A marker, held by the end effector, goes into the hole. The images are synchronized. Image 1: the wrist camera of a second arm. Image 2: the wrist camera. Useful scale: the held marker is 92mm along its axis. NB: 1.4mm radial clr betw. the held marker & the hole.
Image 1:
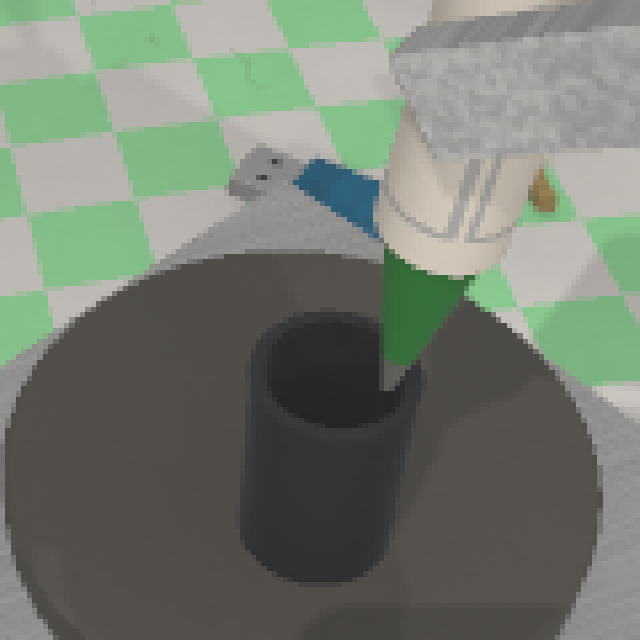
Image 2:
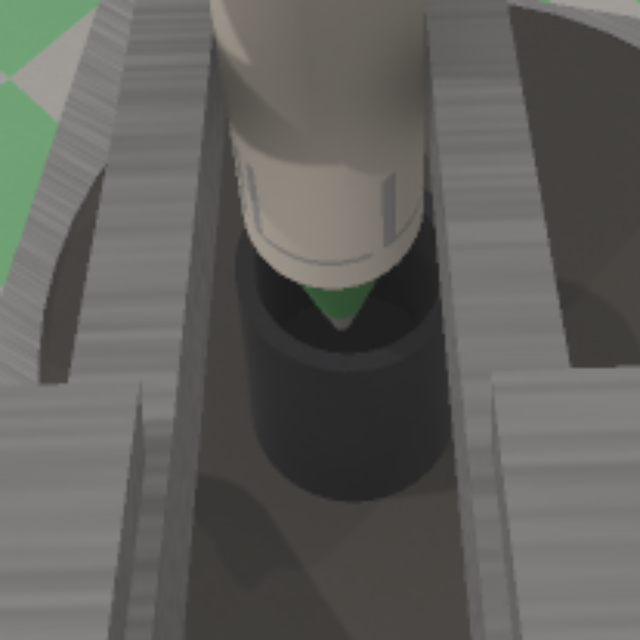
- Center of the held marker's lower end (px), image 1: (386, 387)
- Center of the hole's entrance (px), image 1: (336, 373)
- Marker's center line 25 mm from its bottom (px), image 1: (443, 219)
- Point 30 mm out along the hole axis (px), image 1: (365, 153)
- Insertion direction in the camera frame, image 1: [-0.01, 0.54, 0.84]
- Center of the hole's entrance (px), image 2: (348, 263)
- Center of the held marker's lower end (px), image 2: (341, 321)
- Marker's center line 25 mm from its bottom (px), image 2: (332, 197)
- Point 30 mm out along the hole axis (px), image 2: (341, 64)
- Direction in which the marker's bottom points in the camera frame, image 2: [0.03, 0.55, 0.83]
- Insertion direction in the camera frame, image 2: [0.03, 0.64, 0.77]
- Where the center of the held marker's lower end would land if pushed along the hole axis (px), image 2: (342, 333)
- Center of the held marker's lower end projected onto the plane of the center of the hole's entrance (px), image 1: (384, 400)

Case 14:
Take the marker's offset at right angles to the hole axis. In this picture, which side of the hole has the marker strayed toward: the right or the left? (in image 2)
It has strayed toward the left.

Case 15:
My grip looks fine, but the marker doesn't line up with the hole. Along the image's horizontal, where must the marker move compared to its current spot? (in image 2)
To the right of it.

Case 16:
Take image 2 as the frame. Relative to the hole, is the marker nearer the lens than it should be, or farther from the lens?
Nearer

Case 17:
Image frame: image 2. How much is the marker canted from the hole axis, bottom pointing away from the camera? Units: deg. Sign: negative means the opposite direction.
6

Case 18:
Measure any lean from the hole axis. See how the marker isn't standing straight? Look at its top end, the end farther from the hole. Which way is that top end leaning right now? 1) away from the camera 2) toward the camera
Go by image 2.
2
